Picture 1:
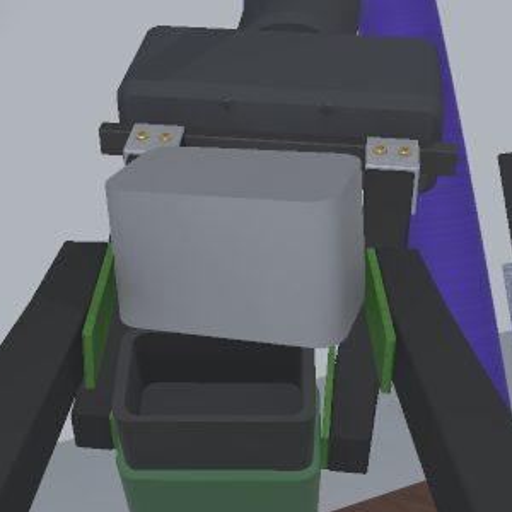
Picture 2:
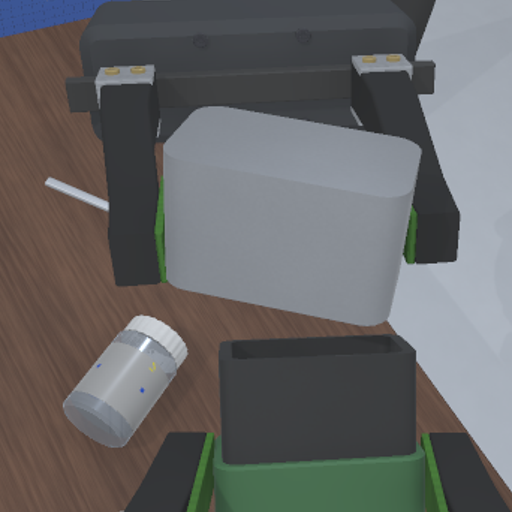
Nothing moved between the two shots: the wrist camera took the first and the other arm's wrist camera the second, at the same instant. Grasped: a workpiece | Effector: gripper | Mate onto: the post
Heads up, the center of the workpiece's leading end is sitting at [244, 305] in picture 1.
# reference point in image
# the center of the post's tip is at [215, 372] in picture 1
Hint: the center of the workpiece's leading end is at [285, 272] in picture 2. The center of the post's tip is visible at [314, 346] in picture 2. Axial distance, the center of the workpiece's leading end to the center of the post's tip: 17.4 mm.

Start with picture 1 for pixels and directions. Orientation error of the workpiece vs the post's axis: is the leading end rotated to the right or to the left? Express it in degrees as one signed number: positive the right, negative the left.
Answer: 1
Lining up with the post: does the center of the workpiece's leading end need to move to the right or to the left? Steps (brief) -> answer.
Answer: Leading end at [244, 305], post at [215, 372]
Gap along the axis ≈ 17.4 mm
Pushed straight on, it lands at [246, 351]
Its miss has a component of 31.8 px to the right
Scale that way ≈ 4.65 px/mm
Offset = 31.8 / 4.65 = 6.8 mm
So: left
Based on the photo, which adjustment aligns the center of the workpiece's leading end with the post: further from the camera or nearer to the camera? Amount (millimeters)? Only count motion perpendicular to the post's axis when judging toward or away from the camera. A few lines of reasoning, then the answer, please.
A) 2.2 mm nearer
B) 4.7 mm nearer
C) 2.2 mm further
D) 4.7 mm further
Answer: Picture 1: leading end at [244, 305], post at [215, 372]
Picture 2: leading end at [285, 272], post at [314, 346]
Let g be the gap along the axis, d the offset away from picture 1's camera, and s the offset to the right in picture 1
s ≈ 6.8 mm
In picture 1 it looks 12.5 mm out along the axis: 0.5 g + 0.86 d - 0.03 s = 12.5
In picture 2 it looks 15.8 mm out along the axis: 0.98 g - 0.2 d - 0.04 s = 15.8
Solving: g = 17.4 mm, d = 4.7 mm
So: B
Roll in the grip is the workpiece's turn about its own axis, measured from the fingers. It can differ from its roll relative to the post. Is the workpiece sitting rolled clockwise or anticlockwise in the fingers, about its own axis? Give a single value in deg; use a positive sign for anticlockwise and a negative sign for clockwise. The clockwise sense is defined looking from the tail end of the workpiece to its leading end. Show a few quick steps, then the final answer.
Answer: Across its leading end, its midline runs from [140, 294] to [357, 316]
Square in the fingers, that would run from [129, 313] to [359, 297]
So it's rolled about 19° clockwise
So: -19
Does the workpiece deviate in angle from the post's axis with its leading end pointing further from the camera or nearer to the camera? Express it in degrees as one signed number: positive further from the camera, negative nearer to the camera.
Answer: -28
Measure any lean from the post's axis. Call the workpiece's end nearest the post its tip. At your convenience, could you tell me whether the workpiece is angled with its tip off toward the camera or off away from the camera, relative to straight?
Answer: Toward
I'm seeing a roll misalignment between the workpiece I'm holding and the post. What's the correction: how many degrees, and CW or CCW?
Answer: 17° CCW
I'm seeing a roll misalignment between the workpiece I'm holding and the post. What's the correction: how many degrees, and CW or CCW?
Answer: 17° CCW
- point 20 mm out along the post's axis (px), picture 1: [211, 320]
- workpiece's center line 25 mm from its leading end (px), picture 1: [235, 190]
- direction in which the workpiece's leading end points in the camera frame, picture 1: [0.06, 0.96, 0.26]
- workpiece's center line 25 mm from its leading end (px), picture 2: [294, 167]
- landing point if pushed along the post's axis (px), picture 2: [287, 352]
